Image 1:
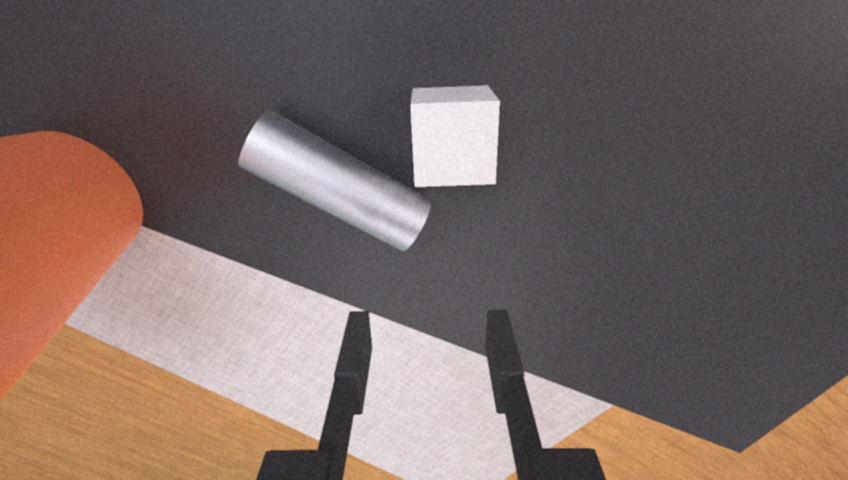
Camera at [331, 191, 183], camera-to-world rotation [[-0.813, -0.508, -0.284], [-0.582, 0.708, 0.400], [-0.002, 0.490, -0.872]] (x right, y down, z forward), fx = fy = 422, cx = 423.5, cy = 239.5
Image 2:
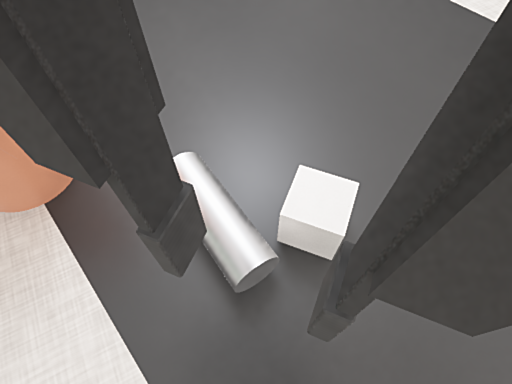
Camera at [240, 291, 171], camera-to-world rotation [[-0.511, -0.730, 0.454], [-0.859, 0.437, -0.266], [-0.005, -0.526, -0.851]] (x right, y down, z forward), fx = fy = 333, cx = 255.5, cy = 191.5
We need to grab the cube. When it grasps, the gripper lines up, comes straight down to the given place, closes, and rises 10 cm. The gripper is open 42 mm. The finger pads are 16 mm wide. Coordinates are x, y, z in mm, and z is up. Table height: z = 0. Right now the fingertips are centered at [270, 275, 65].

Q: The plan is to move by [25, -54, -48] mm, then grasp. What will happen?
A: It's held firmly, and lifts cleanly.

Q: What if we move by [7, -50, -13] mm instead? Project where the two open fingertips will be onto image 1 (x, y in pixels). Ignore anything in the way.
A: [436, 204] and [560, 202]

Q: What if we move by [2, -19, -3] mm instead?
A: [395, 287] and [514, 286]

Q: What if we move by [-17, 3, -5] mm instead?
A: [405, 345] and [512, 344]
